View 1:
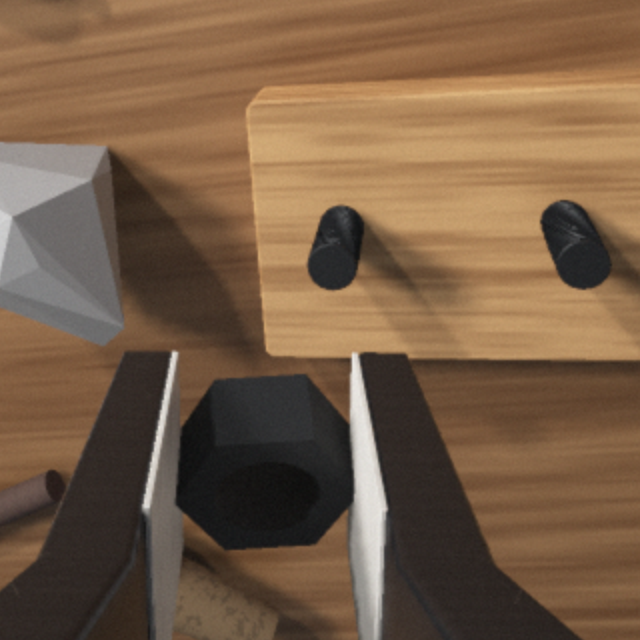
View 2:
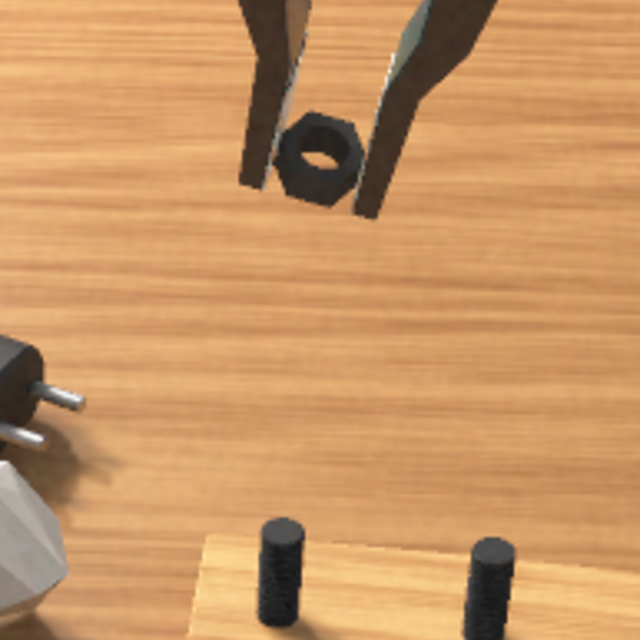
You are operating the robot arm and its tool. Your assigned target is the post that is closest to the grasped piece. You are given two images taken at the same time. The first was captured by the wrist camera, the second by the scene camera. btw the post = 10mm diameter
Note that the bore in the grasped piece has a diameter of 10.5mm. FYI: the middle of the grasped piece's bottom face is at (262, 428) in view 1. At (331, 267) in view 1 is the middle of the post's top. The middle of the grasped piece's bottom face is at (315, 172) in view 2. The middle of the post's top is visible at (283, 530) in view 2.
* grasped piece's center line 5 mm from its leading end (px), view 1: (265, 467)
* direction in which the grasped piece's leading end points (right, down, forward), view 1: [-0.04, -0.52, 0.85]
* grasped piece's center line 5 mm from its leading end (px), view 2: (320, 157)
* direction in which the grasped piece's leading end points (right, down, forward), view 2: [-0.13, 0.41, 0.90]
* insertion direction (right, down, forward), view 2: [0.00, 0.70, 0.71]
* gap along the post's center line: 82 mm
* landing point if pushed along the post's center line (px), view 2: (293, 489)
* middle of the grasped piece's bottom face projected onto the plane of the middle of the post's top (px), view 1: (331, 195)
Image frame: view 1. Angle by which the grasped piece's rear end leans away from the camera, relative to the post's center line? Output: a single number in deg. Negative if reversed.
15
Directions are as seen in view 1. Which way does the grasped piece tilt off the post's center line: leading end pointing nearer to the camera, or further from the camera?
nearer
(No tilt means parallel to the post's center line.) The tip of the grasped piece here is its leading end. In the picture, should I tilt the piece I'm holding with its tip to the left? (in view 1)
No
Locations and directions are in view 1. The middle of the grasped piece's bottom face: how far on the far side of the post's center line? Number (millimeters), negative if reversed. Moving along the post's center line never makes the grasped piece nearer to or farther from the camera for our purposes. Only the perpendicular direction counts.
-14
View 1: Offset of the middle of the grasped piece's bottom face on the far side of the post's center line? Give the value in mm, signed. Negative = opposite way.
-14
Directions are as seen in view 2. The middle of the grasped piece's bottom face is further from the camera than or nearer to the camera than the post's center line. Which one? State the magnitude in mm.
further, 15 mm
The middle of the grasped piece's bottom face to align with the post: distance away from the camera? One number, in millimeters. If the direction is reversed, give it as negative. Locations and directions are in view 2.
-15
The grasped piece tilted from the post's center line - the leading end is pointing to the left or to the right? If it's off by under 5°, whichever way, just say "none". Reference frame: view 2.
left
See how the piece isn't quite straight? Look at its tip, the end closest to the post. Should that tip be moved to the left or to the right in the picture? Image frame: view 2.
Right
